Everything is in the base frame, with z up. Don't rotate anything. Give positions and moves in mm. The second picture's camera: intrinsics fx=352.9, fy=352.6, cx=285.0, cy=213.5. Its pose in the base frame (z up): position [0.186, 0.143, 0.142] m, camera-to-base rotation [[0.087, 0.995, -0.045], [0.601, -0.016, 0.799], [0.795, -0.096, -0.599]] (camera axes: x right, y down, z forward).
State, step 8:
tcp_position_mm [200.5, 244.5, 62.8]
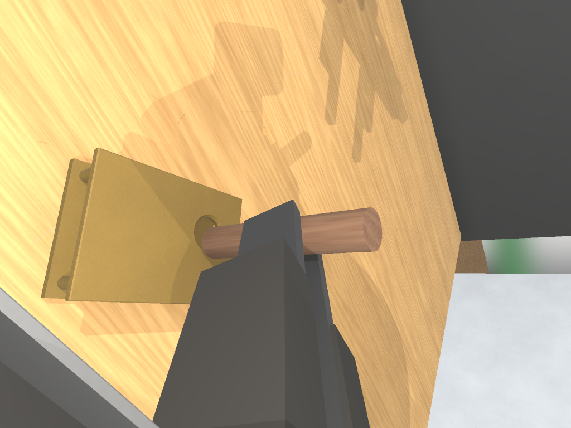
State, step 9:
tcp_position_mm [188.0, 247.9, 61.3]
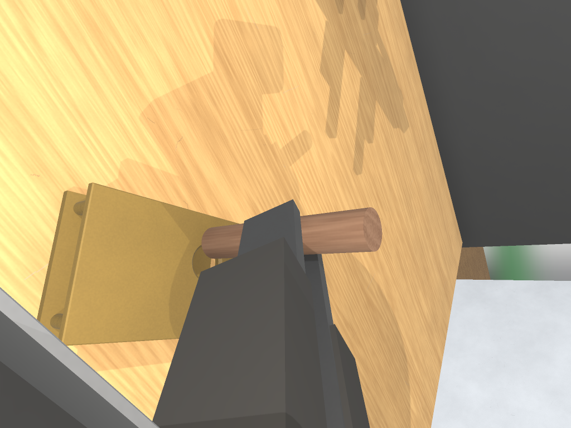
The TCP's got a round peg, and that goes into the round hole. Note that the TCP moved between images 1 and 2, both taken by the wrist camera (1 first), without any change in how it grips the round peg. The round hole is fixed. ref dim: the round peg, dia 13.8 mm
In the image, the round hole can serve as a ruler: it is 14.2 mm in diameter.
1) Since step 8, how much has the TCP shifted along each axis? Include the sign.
[-12.5, 3.4, -1.5]

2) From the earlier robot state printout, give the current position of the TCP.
[188.0, 247.9, 61.3]

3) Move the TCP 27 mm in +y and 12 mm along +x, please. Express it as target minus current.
[12.0, 27.0, 0.0]
